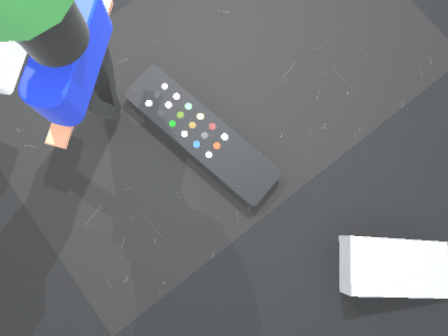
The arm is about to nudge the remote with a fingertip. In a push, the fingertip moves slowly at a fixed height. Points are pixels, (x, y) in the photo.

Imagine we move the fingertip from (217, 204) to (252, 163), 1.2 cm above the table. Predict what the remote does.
It slides, and turns counterclockwise by about 25° (seen from above).
